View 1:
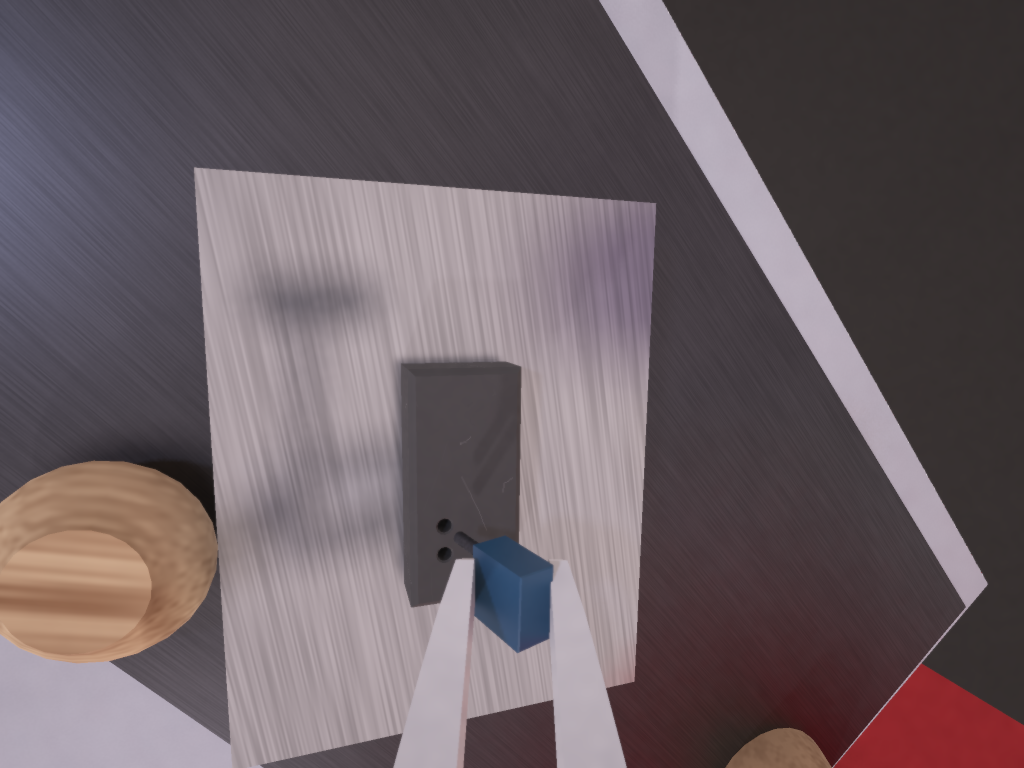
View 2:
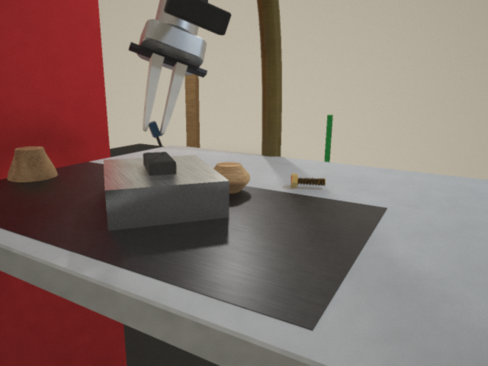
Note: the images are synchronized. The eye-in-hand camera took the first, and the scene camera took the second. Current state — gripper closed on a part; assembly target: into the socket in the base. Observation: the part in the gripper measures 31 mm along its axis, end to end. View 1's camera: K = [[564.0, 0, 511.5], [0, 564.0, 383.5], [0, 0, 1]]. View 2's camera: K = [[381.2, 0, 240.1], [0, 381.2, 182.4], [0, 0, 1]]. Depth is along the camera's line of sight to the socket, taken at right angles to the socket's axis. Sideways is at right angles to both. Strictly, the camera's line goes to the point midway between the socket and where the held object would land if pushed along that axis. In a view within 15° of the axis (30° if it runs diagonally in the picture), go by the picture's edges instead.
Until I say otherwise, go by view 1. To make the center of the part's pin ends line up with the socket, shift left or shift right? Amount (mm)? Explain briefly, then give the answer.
Leading end at [458, 552], socket at [444, 540]
Gap along the axis ≈ 10.5 mm
Pushed straight in, it lands at [450, 536]
Its miss has a component of 6.5 px right
Scale that way ≈ 3.82 px/mm
Offset = 6.5 / 3.82 = 1.7 mm
=> 1.7 mm left
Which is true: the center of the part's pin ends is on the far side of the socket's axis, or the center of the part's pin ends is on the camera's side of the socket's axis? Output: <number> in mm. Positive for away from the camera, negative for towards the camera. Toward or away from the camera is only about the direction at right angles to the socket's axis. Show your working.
View 1: leading end at [458, 552], socket at [444, 540]
View 2: leading end at [160, 146], socket at [162, 154]
Let g be the gap along the axis, d the offset away from view 1's camera, and s the offset to the right in view 1
s ≈ 1.7 mm
In view 1 it looks 4.2 mm out along the axis: 0.44 g + 0.9 d - 0.01 s = 4.2
In view 2 it looks 10.2 mm out along the axis: 0.98 g + 0.15 d - 0.1 s = 10.2
Solving: g = 10.7 mm, d = -0.5 mm
=> -0.5
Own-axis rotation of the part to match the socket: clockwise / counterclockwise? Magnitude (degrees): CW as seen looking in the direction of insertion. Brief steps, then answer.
Across its leading end, its midline runs from [458, 572] to [459, 531]
Matched to the socket, that would run from [458, 572] to [459, 531]
So it's rolled about 0°
=> 0°
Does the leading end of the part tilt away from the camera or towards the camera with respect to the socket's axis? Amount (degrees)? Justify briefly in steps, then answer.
Leading end at [458, 552]
30 mm back along its center line: [533, 607]
If it were straight, that would be at [492, 614]
The difference has a component of 21.1 px away from the camera
At about 4.24 px/mm, that's 21.1 / 4.24 = 5.0 mm
Its back end leans asin(5.0 / 30) = 10° that way, so its leading end points towards the camera
=> 10° towards
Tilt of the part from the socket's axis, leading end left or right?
Left
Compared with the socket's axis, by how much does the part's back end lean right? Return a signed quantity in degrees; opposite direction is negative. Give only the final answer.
+16
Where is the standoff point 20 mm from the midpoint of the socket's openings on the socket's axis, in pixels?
[462, 574]
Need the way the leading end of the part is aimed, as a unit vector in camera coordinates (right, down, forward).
[-0.60, -0.15, 0.79]
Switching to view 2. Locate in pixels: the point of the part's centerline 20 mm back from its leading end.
[154, 130]
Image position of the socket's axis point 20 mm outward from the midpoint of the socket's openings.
[161, 138]
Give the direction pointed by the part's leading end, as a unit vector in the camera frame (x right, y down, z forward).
[0.30, 0.90, 0.31]
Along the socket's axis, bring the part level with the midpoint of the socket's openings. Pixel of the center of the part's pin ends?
[161, 154]
